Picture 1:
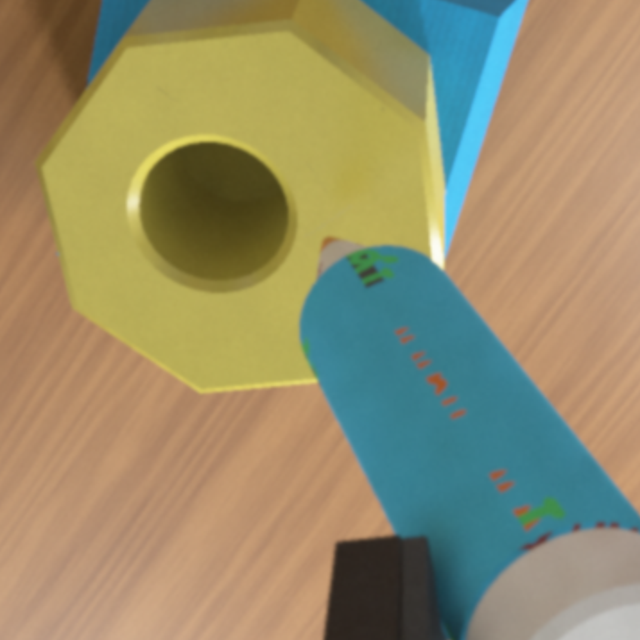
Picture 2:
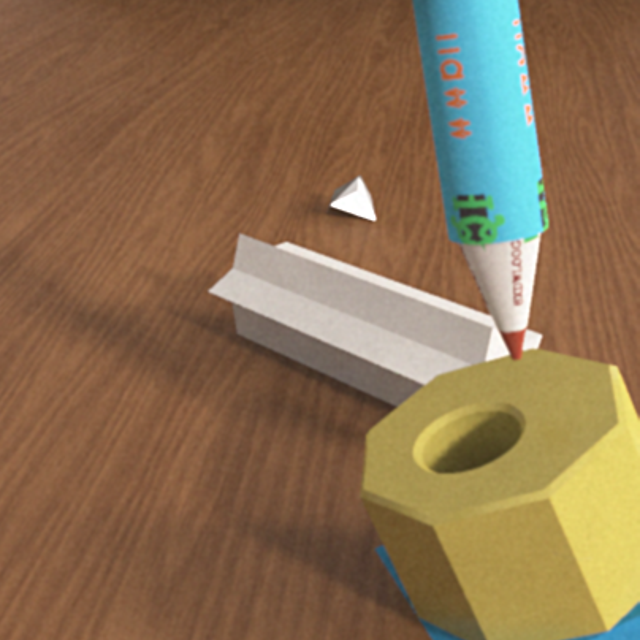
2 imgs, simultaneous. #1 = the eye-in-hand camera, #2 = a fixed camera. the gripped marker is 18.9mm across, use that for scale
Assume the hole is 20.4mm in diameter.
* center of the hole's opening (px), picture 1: [212, 216]
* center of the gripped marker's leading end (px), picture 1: [328, 243]
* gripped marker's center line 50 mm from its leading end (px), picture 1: [439, 414]
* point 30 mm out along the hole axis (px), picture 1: [175, 313]
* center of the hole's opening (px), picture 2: [468, 437]
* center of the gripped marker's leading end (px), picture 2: [516, 358]
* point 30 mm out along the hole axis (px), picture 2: [411, 311]
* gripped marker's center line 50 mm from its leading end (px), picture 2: [480, 112]
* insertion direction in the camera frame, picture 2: [0.44, 0.85, 0.30]
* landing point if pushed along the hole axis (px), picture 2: [531, 392]
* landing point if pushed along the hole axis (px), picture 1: [333, 218]
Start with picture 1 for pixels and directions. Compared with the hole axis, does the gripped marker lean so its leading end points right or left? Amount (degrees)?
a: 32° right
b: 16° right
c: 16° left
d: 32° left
c
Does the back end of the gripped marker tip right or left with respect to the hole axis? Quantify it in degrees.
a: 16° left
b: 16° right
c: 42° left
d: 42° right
b
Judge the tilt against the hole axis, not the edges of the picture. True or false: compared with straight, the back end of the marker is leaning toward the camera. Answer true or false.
true
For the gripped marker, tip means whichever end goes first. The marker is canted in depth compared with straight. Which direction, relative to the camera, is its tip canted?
Away from the camera
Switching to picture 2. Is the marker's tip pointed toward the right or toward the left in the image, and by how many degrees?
Toward the left, 14°
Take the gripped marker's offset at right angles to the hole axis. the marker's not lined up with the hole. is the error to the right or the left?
to the right
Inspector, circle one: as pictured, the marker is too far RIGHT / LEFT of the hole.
Right
